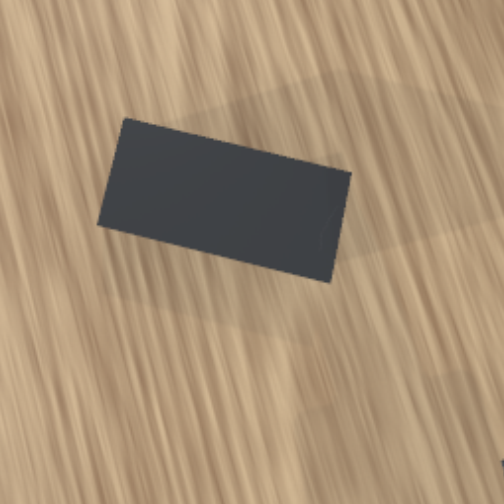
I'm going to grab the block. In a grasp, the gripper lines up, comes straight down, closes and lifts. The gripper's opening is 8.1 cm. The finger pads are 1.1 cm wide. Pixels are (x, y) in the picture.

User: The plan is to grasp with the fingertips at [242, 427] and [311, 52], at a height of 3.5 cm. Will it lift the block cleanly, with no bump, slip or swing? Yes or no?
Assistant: No
